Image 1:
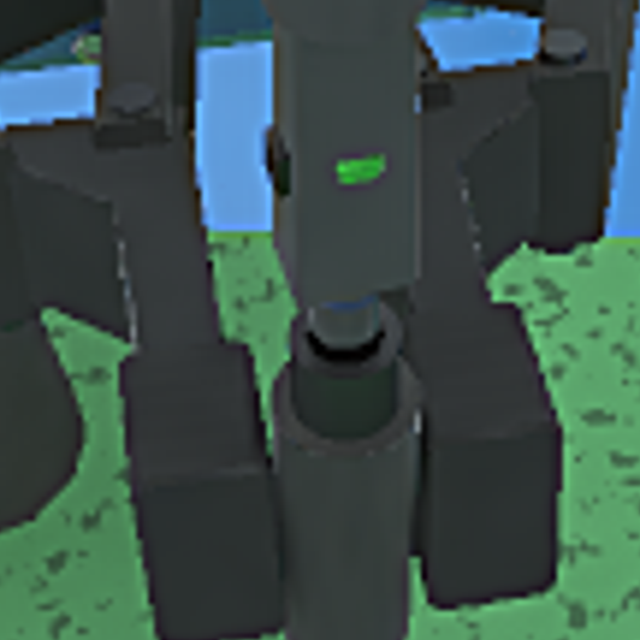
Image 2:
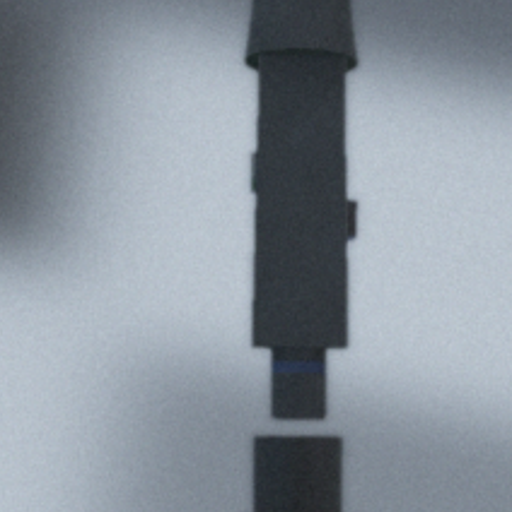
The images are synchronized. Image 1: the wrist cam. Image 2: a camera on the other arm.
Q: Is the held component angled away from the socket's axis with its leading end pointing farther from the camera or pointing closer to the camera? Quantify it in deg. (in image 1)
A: 0°
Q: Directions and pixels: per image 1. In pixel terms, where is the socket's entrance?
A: (345, 335)
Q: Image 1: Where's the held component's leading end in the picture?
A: (344, 321)
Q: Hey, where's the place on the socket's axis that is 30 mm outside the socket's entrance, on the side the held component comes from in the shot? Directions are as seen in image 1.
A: (344, 13)
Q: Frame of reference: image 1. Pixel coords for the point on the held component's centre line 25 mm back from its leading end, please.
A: (344, 57)
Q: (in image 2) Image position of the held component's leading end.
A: (298, 419)
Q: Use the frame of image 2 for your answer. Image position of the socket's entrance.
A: (298, 435)
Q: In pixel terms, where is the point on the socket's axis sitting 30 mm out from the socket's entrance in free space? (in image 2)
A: (301, 86)
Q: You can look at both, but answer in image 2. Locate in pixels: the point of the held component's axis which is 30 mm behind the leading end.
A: (301, 69)
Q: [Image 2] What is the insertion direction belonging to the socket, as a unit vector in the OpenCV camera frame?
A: [-0.01, 1.00, 0.08]
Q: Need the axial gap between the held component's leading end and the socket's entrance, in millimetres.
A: 1.4 mm
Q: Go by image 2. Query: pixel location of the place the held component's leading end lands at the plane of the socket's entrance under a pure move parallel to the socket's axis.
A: (298, 435)
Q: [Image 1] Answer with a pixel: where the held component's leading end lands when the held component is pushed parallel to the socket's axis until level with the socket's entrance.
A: (344, 334)
